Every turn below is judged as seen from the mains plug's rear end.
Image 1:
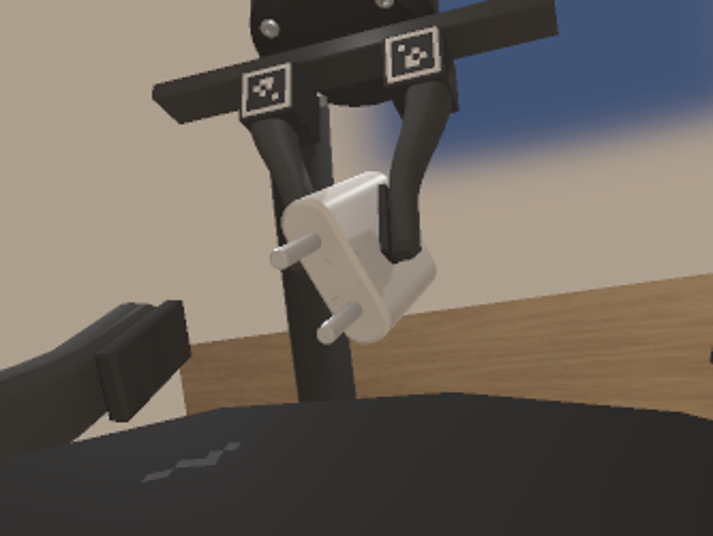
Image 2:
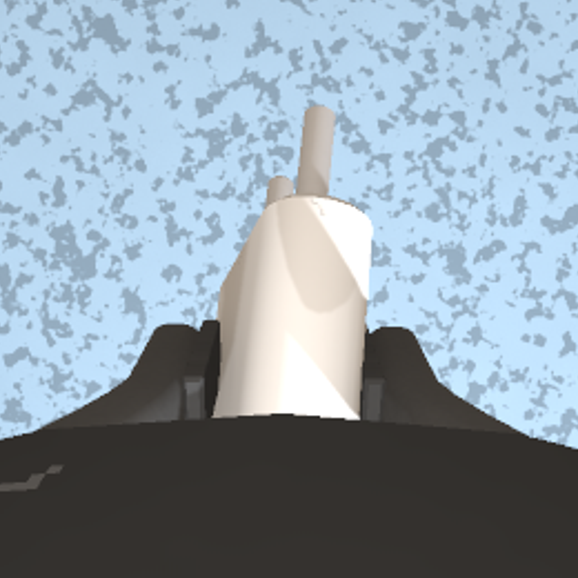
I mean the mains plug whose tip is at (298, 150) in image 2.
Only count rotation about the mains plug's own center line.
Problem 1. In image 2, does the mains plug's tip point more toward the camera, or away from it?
Away
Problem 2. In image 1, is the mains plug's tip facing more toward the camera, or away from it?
Toward
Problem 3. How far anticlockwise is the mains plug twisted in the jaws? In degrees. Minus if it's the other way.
-17
